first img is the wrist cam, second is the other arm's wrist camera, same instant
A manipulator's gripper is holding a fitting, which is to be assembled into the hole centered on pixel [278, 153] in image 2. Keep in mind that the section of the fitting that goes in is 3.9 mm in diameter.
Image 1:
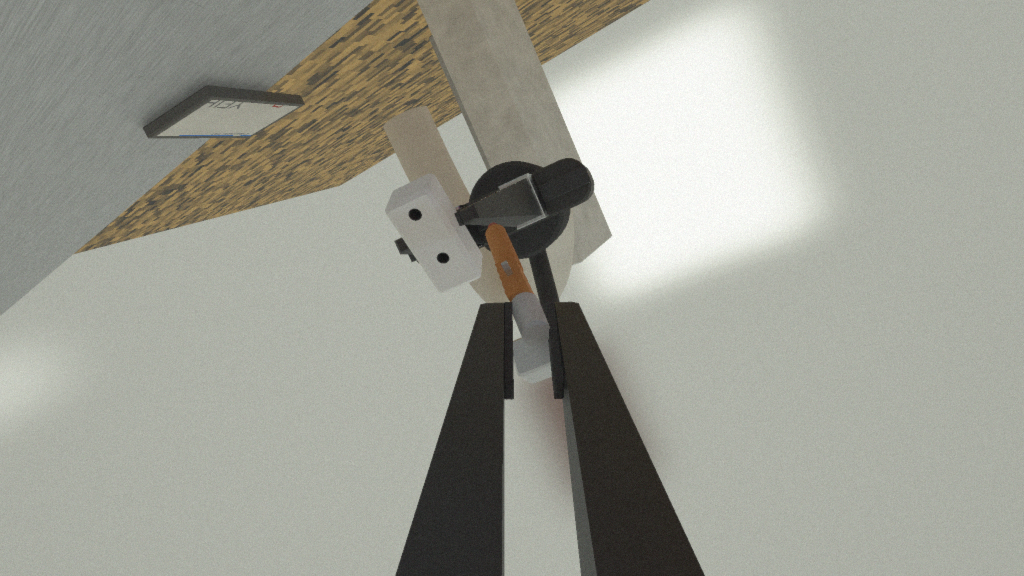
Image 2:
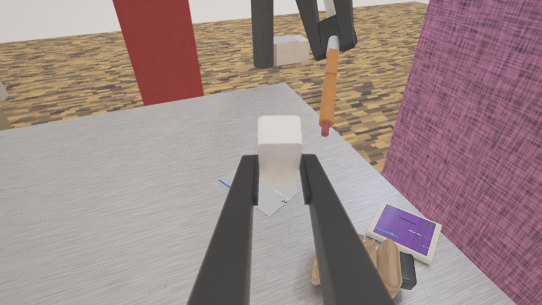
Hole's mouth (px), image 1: [415, 214]
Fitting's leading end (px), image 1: [493, 227]
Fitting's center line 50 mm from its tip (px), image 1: [517, 286]
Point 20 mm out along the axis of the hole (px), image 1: [406, 241]
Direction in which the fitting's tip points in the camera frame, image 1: [-0.16, -0.43, 0.89]
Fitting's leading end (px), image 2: [324, 134]
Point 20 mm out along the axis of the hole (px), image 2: [277, 124]
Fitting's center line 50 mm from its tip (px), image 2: [331, 68]
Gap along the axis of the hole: 0.5 mm
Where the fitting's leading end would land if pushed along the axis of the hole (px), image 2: [324, 135]
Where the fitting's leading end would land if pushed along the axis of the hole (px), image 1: [493, 226]
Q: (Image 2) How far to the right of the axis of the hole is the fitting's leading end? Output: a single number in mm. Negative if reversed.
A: 24.7
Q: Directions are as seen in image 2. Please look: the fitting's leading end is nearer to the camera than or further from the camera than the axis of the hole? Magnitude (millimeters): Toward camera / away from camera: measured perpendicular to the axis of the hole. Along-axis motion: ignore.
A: Nearer, 13.7 mm
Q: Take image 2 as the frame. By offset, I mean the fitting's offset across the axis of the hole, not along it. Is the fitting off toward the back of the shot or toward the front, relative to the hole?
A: Toward the front
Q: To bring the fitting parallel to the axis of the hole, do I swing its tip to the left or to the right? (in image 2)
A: Right
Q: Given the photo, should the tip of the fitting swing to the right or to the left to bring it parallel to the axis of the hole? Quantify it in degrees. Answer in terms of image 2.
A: Right, 10.8 degrees
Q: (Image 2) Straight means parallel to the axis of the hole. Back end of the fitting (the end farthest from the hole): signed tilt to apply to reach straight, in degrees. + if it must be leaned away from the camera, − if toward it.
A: -3.8°
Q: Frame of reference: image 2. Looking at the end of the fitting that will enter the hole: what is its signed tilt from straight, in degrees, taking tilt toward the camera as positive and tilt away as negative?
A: 3.8°
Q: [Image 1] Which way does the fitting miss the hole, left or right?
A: right
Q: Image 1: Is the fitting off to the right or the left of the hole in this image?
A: The right
